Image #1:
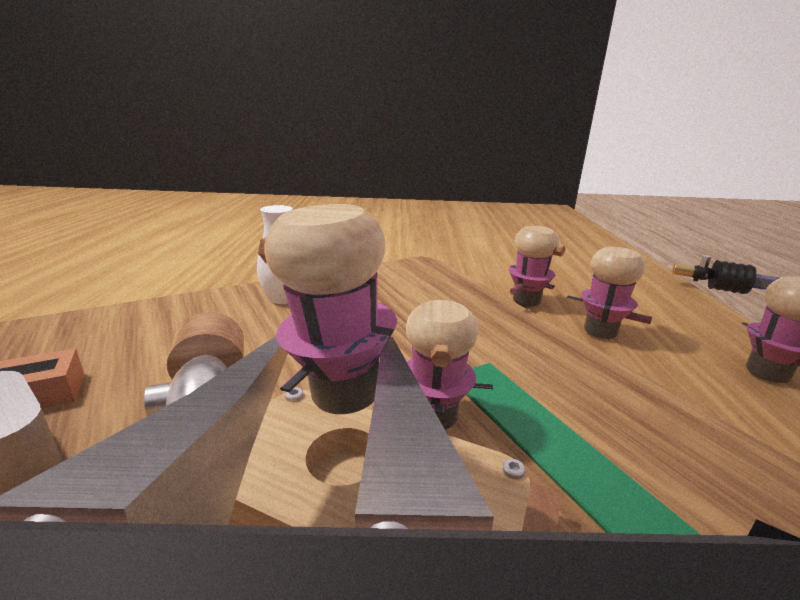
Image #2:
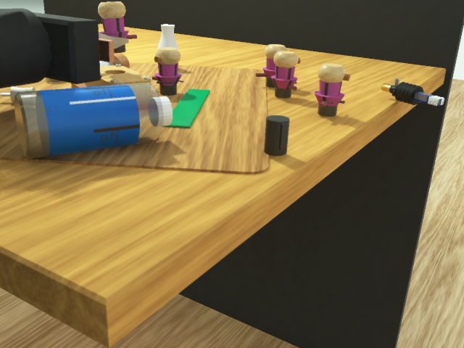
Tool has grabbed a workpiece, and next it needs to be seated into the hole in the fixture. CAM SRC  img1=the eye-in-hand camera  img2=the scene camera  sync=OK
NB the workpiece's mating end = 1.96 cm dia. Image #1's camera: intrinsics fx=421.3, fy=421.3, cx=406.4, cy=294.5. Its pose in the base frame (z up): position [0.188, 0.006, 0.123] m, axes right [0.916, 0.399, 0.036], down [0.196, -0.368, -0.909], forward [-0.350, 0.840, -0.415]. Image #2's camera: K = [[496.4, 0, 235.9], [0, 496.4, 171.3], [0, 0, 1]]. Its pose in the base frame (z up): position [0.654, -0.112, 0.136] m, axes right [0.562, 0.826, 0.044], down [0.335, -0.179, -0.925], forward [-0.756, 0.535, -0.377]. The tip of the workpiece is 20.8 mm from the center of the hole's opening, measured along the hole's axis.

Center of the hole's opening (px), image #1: (343, 454)
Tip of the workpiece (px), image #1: (347, 392)
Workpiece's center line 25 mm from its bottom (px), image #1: (335, 313)
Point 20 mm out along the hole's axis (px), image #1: (342, 400)
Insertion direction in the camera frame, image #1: [-0.04, 0.91, 0.41]
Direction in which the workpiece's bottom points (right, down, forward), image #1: [0.05, 0.90, 0.42]
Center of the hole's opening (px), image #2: (115, 71)
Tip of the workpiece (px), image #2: (116, 52)
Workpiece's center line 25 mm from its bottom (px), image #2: (113, 28)
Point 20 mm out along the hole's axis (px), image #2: (114, 53)
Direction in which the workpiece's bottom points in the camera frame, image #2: [0.04, 0.94, 0.34]
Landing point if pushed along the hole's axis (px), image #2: (117, 71)
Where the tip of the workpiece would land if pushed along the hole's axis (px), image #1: (348, 447)

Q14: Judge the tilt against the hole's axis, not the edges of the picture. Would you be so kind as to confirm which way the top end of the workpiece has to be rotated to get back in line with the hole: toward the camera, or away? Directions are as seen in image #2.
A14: Toward

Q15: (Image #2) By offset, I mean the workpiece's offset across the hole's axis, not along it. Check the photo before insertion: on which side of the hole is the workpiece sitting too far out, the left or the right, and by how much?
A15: The right, 2.6 mm

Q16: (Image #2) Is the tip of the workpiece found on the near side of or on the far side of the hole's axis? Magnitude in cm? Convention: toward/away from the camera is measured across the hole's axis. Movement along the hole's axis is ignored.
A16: 0.11 cm to the far side

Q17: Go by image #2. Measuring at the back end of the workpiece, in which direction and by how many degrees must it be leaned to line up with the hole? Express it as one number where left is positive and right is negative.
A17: -4°

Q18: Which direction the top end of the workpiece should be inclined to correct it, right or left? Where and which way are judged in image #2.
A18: It should be inclined to the right.
